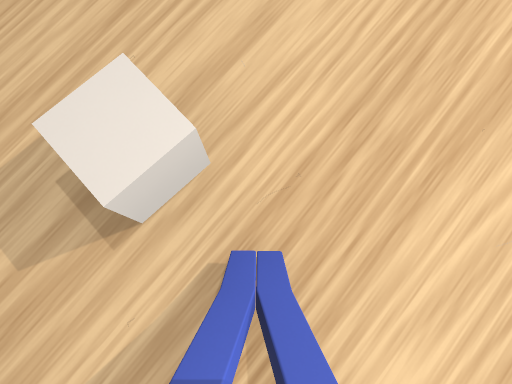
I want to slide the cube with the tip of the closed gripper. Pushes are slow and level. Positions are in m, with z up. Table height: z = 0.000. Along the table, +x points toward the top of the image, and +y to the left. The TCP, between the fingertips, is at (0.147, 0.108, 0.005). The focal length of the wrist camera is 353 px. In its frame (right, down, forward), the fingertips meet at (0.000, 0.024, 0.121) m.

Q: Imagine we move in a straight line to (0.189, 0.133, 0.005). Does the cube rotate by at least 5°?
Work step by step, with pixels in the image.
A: The push goes from (256, 261) to (187, 145).
In the image, it goes mostly up.
The center of mass is at (133, 146). Projected to the push's height, it's at (144, 157).
The push's line passes right of the center of mass.
Pushing up, right of the center of mass, turns it counterclockwise.
Answer: Yes.

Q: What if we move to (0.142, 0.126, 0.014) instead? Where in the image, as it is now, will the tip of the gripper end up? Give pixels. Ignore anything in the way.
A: (198, 275)

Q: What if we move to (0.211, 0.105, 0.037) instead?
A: (265, 36)
